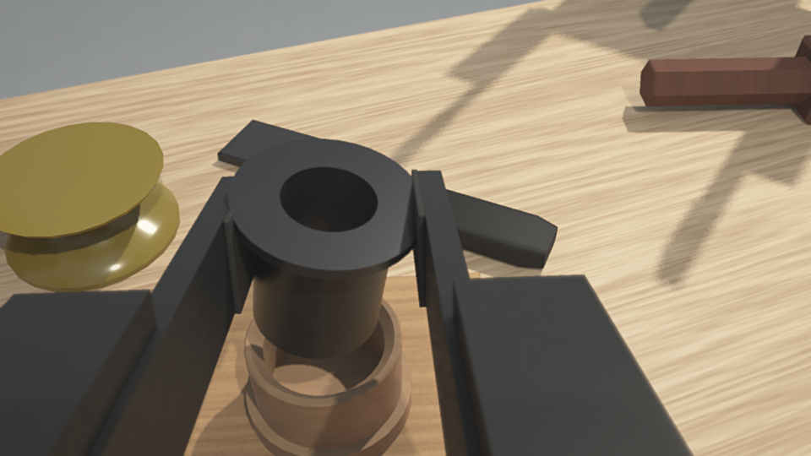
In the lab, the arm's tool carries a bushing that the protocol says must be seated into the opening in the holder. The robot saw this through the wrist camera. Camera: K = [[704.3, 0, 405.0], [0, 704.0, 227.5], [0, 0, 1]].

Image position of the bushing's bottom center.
(316, 307)

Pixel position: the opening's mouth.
(323, 336)

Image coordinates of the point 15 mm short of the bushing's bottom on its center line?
(323, 251)

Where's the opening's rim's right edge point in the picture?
(383, 327)

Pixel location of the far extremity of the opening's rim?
(316, 291)

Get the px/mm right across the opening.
5.0

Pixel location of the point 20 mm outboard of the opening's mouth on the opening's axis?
(313, 269)

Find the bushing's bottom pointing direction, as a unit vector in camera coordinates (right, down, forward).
[-0.16, 0.72, 0.68]

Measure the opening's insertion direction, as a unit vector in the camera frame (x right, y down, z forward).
[0.00, 0.72, 0.69]

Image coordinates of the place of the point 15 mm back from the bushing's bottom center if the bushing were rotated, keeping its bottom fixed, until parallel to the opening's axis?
(308, 251)

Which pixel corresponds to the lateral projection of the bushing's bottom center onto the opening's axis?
(317, 298)

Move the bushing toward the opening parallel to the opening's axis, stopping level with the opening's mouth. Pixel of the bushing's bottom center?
(322, 345)

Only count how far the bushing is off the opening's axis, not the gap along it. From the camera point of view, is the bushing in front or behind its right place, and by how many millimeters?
In front, 2.2 mm

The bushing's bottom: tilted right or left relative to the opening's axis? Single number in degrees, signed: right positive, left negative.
-9

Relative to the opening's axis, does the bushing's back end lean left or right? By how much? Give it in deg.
right, 9°
